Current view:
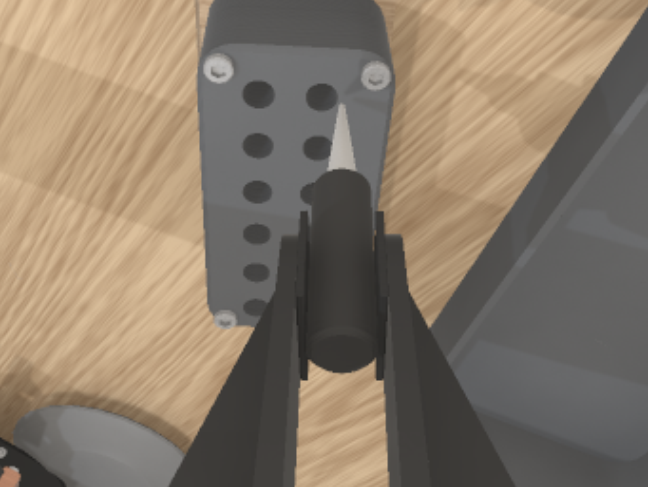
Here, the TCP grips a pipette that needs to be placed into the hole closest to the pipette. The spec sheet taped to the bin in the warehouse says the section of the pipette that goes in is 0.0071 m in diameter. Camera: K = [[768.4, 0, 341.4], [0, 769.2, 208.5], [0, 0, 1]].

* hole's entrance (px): [321, 97]
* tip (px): [341, 106]
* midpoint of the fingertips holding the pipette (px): [341, 255]
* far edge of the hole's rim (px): [322, 111]
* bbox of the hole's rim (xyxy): [305, 83, 338, 111]
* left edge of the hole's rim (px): [305, 98]
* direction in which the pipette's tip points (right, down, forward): [0.00, -0.66, 0.75]
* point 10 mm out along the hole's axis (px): [322, 121]
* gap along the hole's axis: 4.5 mm
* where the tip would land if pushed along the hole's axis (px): [341, 96]
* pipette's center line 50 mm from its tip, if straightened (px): [353, 253]
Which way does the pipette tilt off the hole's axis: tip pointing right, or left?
right
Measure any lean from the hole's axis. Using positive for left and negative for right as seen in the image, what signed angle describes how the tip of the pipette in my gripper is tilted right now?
-2.5°
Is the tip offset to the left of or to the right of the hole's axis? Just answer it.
right
